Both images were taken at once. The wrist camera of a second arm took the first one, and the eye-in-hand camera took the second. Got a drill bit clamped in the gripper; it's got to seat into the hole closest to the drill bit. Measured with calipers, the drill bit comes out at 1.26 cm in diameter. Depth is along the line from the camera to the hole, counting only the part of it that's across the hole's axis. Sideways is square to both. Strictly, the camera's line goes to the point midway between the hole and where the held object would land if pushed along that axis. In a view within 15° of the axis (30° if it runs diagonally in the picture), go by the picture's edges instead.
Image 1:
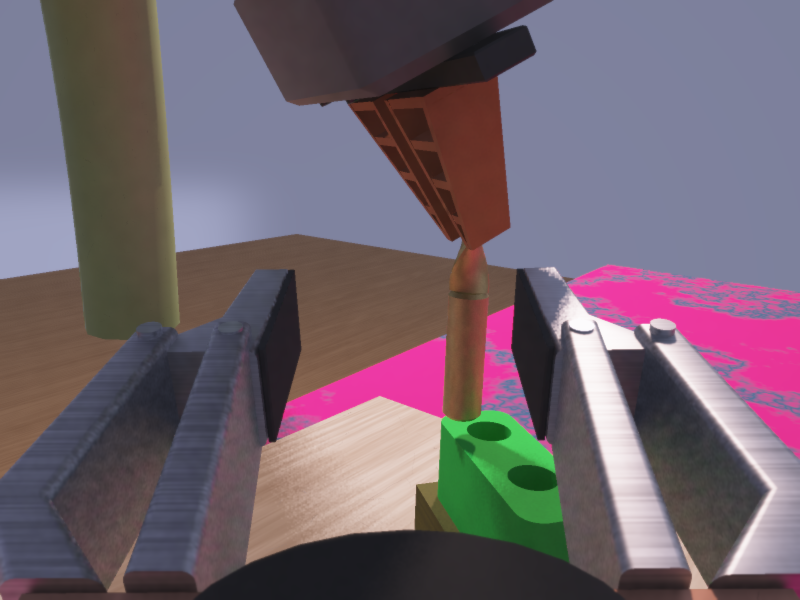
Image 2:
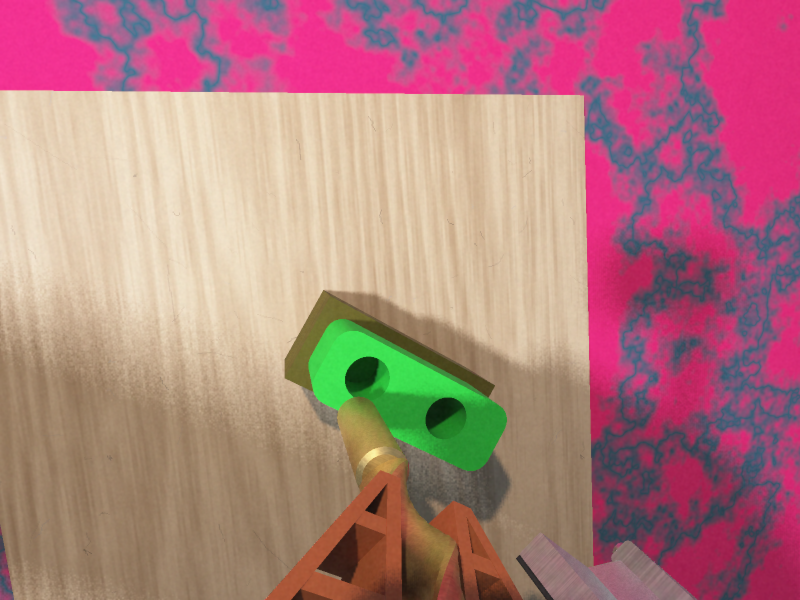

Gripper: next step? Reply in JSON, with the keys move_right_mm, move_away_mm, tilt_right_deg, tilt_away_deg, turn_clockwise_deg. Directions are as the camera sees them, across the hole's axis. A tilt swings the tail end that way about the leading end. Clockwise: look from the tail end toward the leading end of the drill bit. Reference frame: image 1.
{"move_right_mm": 9.3, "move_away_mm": 4.9, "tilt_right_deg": 0, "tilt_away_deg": 0, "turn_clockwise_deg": 0}
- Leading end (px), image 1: (461, 415)
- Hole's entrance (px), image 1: (488, 431)
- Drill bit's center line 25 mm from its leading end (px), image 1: (465, 342)
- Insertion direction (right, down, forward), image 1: [-0.03, 0.97, 0.25]
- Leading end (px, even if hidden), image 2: (356, 415)
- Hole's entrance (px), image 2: (367, 378)
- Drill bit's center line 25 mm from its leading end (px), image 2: (370, 446)
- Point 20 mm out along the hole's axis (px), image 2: (379, 396)
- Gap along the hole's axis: 7.1 mm
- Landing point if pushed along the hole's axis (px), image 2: (353, 408)
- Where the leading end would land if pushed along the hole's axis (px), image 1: (460, 435)

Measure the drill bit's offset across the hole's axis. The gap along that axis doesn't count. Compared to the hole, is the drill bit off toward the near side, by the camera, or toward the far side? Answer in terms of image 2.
Toward the far side, 6.3 mm.

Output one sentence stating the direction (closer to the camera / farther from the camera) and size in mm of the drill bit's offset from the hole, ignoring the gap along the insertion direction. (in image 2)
The drill bit is 6.3 mm farther from the camera.
